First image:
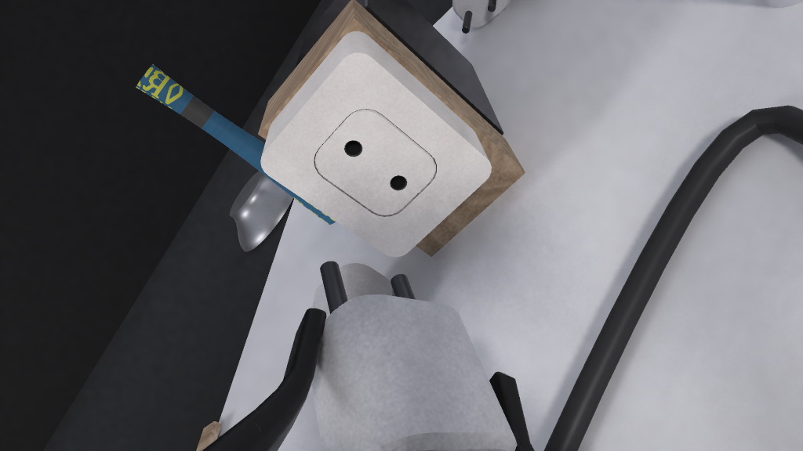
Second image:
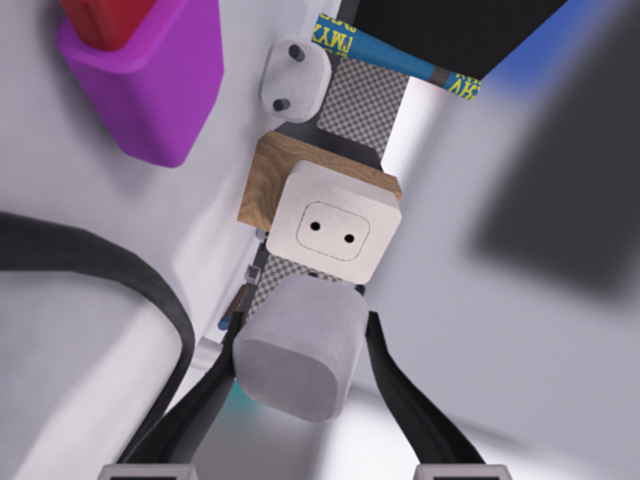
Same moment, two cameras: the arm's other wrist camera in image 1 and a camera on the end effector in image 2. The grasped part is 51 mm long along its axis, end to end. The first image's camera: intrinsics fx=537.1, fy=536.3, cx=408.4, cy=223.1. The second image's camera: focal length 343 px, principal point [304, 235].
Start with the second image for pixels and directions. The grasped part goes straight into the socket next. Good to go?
No. Tilt the grasped part's rear end 13.0° to the right and 2.6° away from the viewer, pivoting on its tip. Roll it 15.2° clockwise, as seen from its rear end. Move the grasped part 3.8 mm to the left and 4.5 mm away from the viewer. Then guide it straight in.

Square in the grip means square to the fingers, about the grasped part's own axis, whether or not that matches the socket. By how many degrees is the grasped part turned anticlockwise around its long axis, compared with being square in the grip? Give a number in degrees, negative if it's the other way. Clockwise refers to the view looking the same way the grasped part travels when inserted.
-4.2
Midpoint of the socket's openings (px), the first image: [376, 166]
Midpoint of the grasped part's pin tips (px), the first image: [365, 272]
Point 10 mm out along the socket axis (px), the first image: [378, 181]
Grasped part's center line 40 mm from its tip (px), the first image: [411, 423]
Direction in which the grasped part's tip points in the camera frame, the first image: [-0.28, -0.64, 0.71]
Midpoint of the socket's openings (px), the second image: [332, 232]
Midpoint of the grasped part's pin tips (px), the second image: [336, 282]
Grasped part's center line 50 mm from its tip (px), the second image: [285, 377]
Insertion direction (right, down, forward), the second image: [0.12, -0.46, 0.88]
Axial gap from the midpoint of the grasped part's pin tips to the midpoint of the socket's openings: 50.5 mm
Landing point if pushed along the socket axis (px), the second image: [340, 225]
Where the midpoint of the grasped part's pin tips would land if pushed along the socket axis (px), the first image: [359, 173]

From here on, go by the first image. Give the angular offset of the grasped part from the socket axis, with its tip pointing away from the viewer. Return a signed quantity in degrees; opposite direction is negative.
-8.6

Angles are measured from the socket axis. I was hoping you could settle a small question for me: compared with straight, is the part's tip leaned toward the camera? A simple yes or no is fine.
Yes
